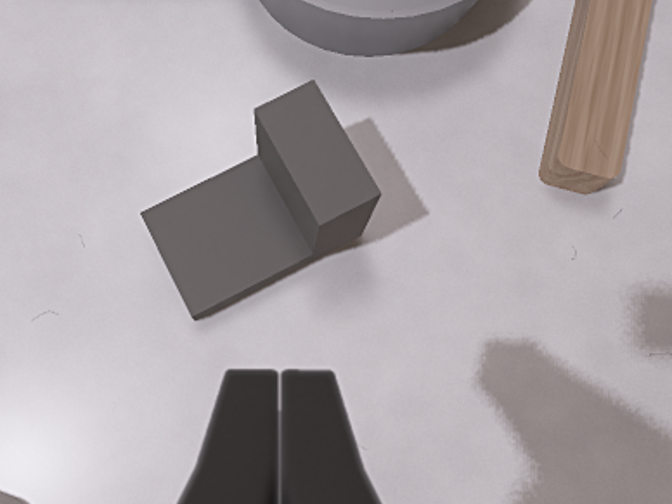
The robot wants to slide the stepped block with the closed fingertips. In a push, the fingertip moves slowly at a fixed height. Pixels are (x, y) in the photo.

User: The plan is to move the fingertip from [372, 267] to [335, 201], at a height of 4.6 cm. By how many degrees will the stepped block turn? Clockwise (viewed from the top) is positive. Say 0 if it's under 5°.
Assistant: -13
